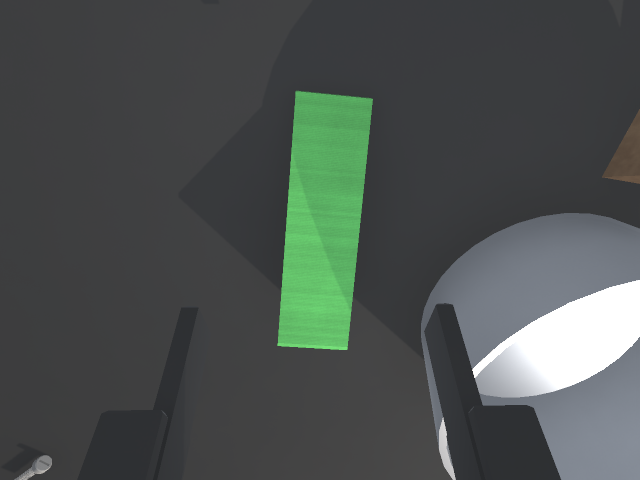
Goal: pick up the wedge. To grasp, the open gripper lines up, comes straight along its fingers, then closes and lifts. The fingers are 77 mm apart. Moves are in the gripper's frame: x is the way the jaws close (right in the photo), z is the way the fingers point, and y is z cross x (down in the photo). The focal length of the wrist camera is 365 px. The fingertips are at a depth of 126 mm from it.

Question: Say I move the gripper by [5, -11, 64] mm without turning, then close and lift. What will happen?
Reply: It's held firmly, and lifts cleanly.
